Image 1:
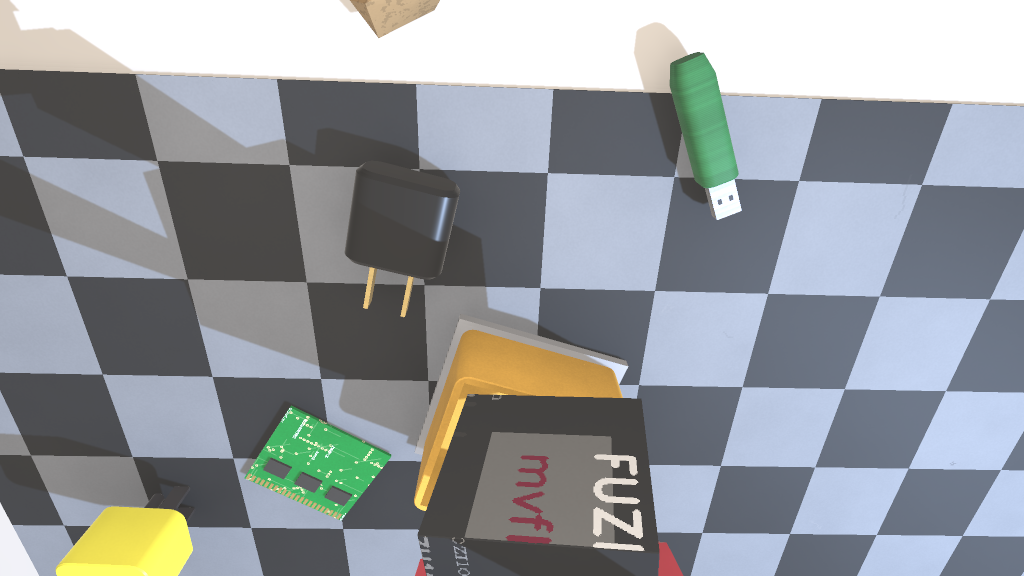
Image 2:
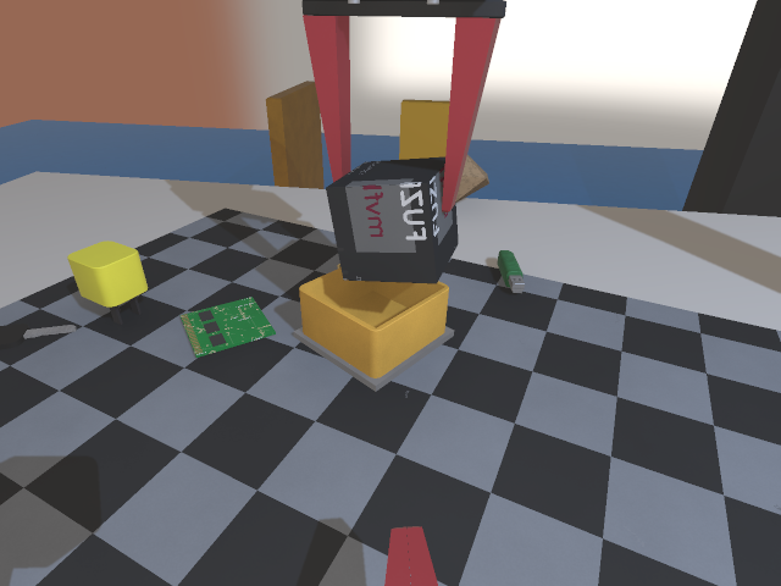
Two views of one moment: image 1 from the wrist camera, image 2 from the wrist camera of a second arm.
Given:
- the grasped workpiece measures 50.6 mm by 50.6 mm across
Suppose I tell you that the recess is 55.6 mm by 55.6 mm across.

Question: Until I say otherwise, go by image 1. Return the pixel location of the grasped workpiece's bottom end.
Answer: (556, 461)
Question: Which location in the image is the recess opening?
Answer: (519, 467)
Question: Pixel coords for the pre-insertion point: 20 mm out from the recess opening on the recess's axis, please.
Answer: (520, 515)
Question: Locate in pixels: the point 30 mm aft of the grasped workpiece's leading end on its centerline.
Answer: (547, 545)
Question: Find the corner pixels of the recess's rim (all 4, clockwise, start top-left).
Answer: (464, 383), (626, 426), (565, 537), (420, 505)
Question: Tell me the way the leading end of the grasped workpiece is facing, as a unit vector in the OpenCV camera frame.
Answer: [0.14, -0.43, 0.89]
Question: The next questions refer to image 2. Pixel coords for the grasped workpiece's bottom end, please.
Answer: (403, 261)
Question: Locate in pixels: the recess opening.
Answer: (374, 287)
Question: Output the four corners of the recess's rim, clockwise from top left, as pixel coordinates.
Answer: (302, 287), (373, 255), (445, 286), (375, 328)
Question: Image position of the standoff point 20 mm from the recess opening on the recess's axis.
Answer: (374, 254)
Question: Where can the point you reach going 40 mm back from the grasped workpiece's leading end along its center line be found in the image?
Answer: (394, 190)
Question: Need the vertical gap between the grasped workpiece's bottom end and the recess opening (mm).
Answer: 11.9 mm
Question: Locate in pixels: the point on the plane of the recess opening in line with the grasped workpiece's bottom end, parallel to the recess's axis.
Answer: (402, 280)
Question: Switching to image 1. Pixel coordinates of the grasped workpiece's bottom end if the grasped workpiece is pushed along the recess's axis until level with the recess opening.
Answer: (552, 435)
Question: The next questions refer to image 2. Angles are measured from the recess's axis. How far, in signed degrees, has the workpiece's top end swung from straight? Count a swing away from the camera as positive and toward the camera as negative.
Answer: +3°
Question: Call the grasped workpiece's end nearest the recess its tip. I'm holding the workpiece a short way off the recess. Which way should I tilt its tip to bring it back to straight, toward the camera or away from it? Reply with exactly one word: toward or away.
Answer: away
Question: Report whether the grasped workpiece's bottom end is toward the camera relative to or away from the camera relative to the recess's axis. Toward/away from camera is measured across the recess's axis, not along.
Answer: away
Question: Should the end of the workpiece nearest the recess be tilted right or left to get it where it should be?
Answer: left
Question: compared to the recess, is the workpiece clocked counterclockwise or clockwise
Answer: counterclockwise
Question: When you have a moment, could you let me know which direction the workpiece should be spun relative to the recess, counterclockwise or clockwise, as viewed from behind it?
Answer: Clockwise
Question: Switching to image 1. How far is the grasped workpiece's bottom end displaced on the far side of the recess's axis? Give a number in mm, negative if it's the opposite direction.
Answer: -12.9
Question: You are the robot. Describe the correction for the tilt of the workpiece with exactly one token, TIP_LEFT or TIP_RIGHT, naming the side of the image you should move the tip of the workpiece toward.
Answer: TIP_LEFT
